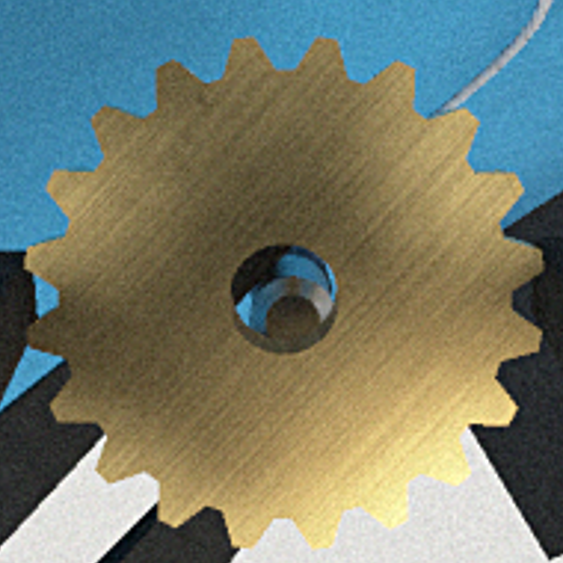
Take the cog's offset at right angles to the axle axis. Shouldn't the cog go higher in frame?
No
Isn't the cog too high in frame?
Yes
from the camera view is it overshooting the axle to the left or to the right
to the left
